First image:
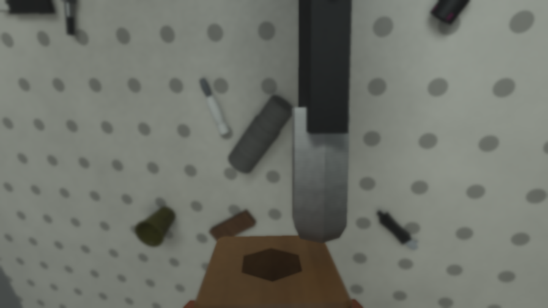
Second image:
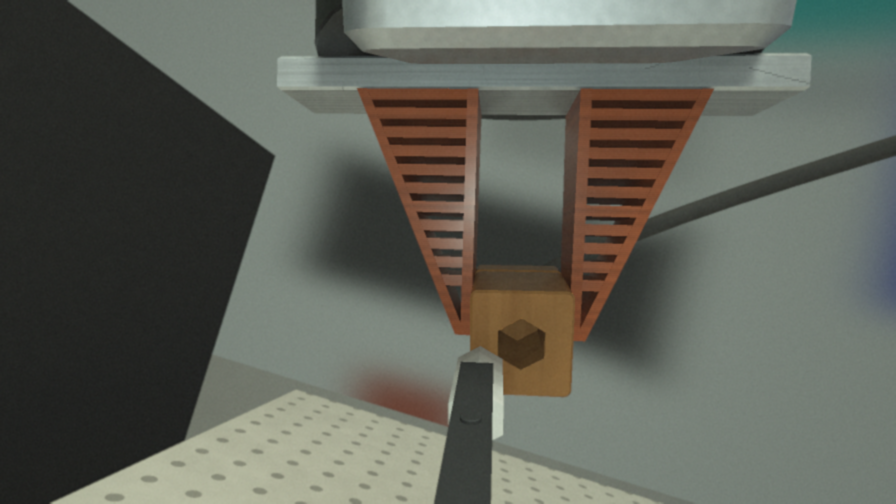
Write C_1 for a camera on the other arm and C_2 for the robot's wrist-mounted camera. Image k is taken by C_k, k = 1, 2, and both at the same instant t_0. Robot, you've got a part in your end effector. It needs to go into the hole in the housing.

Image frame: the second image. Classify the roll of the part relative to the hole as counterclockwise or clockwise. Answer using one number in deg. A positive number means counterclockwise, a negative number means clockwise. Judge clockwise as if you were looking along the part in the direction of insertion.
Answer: -0.1

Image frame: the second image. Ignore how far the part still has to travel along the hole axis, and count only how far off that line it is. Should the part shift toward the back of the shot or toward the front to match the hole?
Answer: Toward the front

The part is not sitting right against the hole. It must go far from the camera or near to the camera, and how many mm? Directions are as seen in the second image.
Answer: Near to the camera, by 2.6 mm.

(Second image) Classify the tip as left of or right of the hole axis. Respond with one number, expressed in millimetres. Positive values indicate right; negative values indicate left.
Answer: -6.8
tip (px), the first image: (318, 233)
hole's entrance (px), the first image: (271, 262)
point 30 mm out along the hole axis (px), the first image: (269, 27)
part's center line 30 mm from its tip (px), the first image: (320, 10)
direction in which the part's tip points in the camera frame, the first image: [0.01, 0.99, 0.15]
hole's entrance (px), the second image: (521, 344)
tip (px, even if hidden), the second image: (480, 365)
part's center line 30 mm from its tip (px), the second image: (470, 476)
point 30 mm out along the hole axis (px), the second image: (534, 441)
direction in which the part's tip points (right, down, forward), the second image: [0.10, -0.17, 0.98]
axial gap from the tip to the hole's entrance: 2.7 mm
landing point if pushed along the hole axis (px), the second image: (480, 359)
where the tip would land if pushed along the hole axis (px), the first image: (317, 251)

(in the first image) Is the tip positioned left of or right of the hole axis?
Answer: right
